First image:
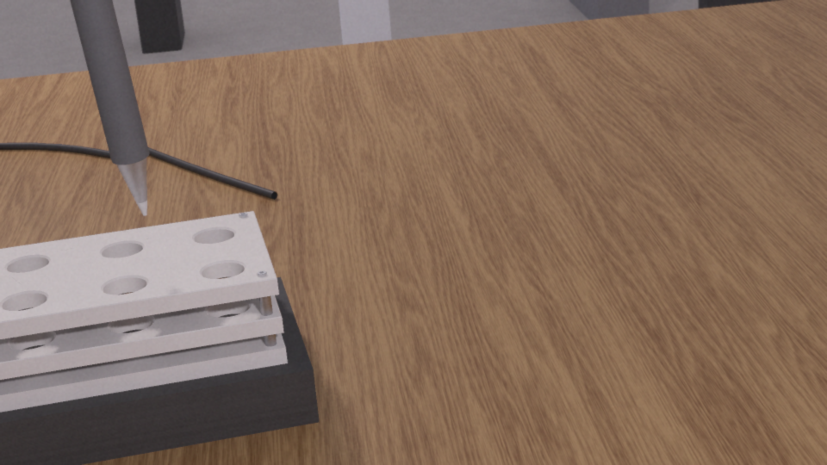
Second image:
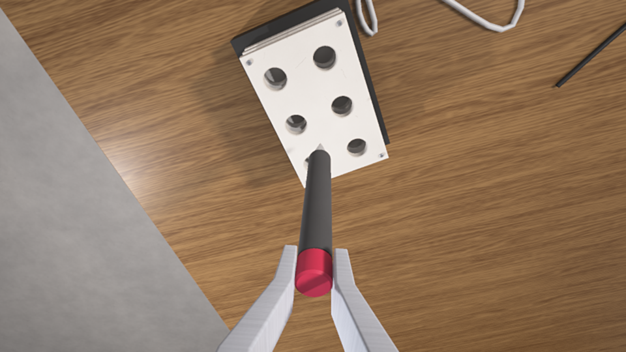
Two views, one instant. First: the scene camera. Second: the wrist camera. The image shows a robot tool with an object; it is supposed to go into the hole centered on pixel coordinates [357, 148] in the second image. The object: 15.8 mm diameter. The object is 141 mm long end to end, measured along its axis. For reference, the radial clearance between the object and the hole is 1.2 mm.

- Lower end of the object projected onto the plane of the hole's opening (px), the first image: (153,266)

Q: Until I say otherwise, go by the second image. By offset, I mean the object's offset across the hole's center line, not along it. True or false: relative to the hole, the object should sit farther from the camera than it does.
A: True
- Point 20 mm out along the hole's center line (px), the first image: (208,193)
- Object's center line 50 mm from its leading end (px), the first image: (117,105)
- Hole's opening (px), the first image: (214,235)
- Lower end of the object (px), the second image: (320,144)

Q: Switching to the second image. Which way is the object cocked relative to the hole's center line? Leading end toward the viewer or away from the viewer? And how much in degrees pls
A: Away, 4°

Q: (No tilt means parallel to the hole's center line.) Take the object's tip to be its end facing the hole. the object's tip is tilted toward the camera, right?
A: no
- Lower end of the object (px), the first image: (145,215)

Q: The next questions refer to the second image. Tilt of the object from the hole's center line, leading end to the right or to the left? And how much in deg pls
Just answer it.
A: Right, 5°

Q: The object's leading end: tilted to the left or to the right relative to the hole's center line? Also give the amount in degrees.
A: Right, 5°
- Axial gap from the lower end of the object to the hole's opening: 24 mm

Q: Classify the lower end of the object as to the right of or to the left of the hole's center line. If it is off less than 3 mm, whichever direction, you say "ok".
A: Left

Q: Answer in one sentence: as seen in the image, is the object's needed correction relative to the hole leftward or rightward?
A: Its needed correction is rightward.
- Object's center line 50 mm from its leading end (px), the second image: (318,175)
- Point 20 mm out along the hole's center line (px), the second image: (361,159)
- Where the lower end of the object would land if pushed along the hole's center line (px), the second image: (318,131)

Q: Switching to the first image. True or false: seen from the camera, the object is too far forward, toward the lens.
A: True

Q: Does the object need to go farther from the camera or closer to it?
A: Farther from the camera, by 26 mm.

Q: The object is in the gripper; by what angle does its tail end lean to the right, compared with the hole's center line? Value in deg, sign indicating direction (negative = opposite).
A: -4
